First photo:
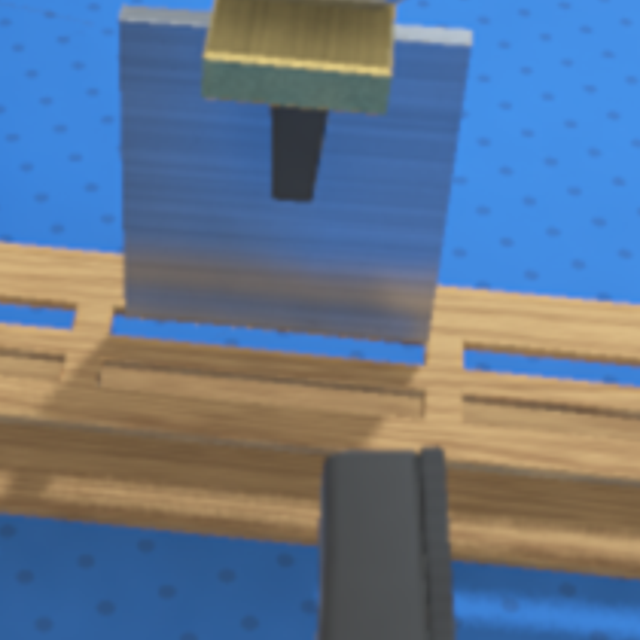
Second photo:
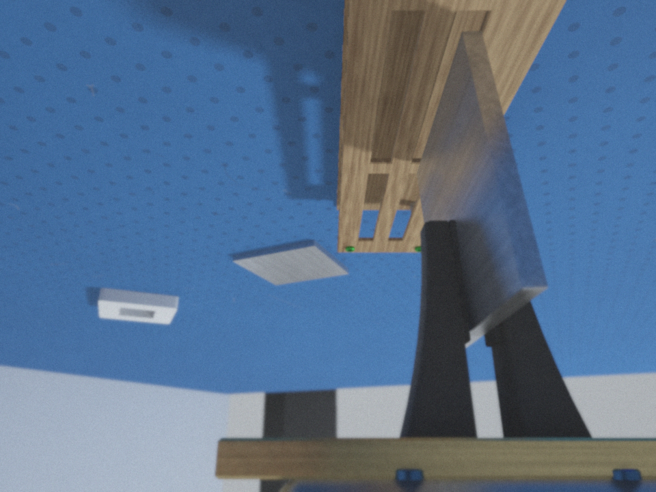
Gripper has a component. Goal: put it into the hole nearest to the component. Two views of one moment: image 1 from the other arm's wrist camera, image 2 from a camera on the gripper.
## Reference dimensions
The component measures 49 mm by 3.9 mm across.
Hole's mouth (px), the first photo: (267, 335)
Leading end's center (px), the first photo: (276, 323)
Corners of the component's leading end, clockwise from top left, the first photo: (127, 303), (428, 328), (428, 343), (124, 318)
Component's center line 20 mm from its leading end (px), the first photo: (283, 221)
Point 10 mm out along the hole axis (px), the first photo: (271, 287)
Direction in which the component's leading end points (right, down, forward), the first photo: [-0.02, 0.68, 0.73]
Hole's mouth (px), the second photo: (442, 103)
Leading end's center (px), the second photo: (442, 115)
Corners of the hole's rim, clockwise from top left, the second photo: (457, 11), (489, 11), (432, 163), (411, 163)
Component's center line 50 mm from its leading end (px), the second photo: (479, 313)
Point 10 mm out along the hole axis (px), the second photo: (446, 137)
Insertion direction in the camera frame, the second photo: [0.00, -0.92, 0.40]
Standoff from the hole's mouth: 2.6 mm
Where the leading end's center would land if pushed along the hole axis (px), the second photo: (441, 107)
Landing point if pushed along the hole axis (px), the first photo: (275, 335)
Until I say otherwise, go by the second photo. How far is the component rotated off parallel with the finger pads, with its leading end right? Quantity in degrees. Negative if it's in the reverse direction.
-2
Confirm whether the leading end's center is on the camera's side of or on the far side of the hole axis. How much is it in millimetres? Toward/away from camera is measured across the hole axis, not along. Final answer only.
Far side, 1.3 mm
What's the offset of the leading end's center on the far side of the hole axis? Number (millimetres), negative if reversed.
1.3
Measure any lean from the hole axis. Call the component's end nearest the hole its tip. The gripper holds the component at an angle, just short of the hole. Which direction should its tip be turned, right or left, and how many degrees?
Right, 3 degrees
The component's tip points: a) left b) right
a
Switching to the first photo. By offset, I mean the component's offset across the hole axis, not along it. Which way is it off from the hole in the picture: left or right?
Right
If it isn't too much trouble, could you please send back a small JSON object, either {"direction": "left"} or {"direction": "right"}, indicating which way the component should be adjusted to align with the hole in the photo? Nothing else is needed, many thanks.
{"direction": "left"}
